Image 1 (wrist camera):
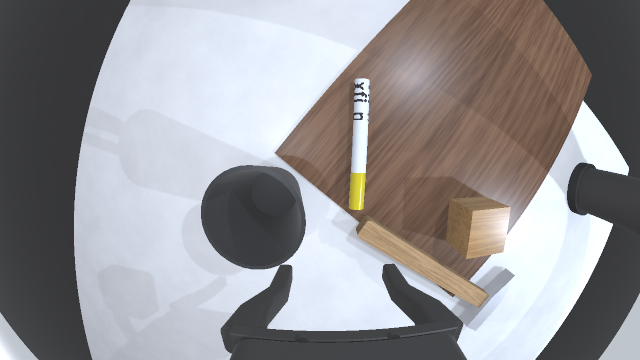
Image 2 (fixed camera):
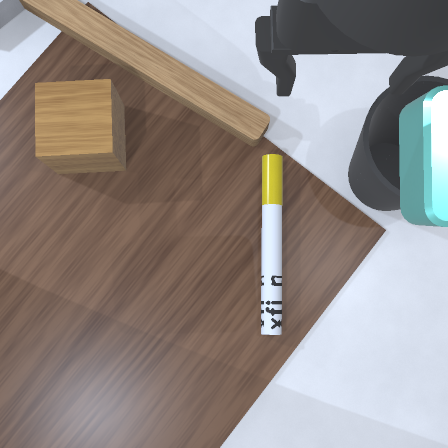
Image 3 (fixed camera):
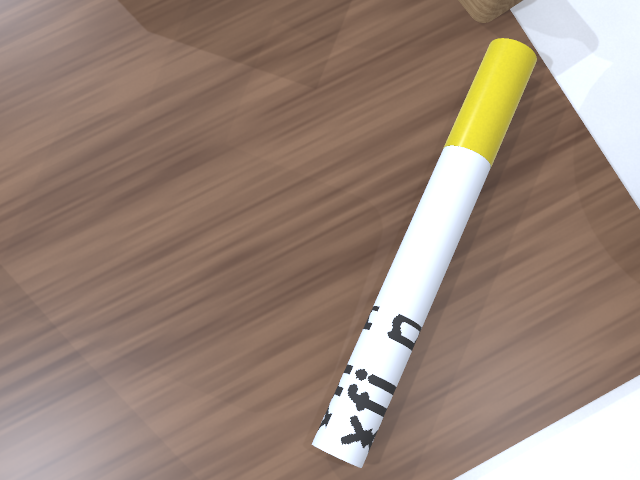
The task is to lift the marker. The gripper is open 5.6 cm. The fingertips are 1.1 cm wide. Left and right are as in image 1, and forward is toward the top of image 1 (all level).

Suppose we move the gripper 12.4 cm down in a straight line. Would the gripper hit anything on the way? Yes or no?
Yes
